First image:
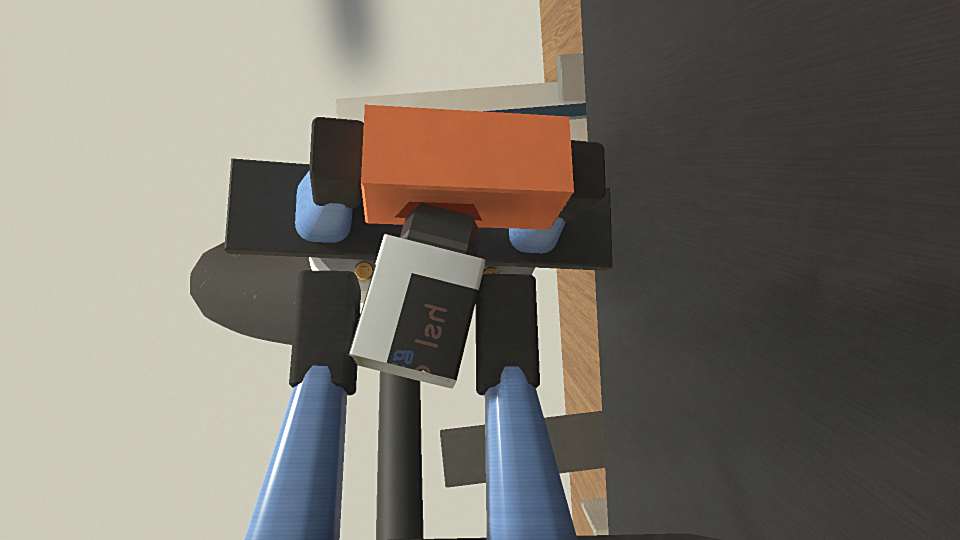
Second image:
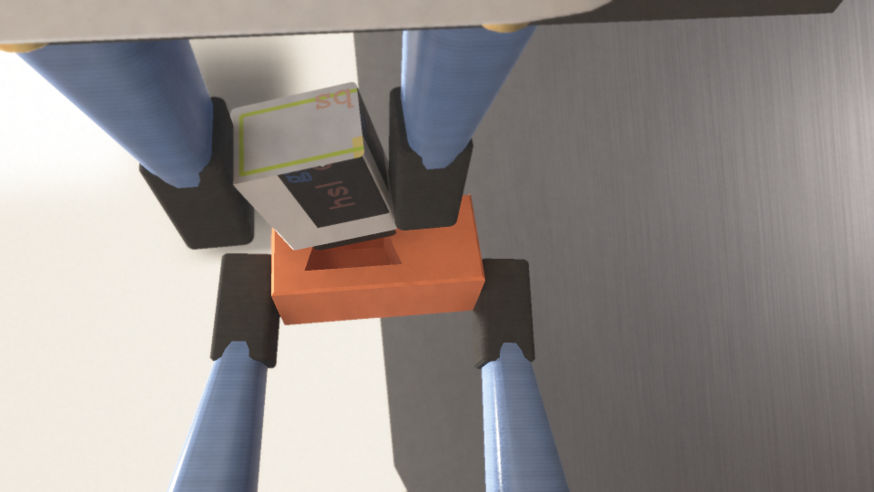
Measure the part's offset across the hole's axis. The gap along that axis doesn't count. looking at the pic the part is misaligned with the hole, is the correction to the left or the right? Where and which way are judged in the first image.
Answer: to the left
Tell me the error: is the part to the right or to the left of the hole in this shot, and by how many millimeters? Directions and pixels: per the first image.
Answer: To the right, 1.1 millimeters
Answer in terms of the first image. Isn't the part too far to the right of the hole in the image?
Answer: Yes
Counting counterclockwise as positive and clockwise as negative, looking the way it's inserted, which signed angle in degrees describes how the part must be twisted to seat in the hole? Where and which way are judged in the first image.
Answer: -2°
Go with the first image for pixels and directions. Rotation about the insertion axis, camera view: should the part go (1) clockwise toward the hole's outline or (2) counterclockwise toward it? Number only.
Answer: 1
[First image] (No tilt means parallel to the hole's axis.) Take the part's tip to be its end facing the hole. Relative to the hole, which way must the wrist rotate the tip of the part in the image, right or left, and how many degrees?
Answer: Left, 14 degrees
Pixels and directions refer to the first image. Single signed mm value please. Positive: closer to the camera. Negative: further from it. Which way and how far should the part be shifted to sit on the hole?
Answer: -2.6
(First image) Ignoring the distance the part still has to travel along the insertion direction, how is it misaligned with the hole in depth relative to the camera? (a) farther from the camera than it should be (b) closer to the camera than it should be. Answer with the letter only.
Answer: b
